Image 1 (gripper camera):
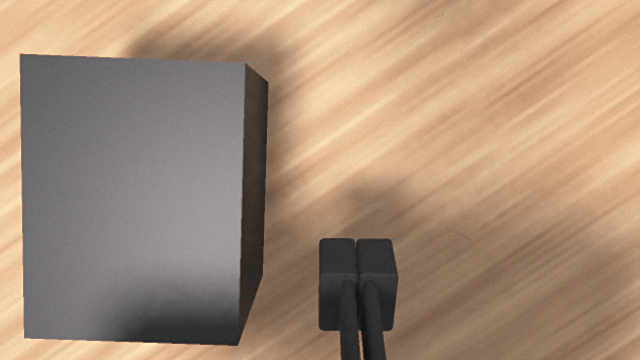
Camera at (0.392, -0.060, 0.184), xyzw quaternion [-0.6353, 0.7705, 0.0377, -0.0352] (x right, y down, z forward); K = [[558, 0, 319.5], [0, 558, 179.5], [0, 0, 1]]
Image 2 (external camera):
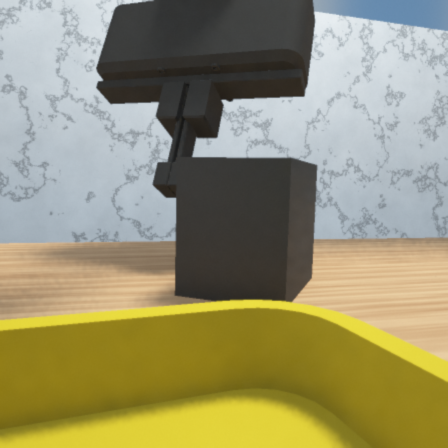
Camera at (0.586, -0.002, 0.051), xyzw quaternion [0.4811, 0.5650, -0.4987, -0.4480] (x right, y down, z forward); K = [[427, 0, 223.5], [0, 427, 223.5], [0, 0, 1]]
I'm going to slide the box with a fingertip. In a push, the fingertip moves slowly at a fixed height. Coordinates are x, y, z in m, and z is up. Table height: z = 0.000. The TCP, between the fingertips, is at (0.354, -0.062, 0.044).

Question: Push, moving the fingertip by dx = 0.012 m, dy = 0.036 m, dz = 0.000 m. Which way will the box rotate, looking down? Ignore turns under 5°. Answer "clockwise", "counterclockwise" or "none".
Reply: clockwise

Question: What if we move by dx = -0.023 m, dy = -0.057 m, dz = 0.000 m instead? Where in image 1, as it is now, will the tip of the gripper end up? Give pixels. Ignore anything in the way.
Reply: (584, 310)

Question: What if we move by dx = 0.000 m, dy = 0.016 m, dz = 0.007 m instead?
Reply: (292, 285)
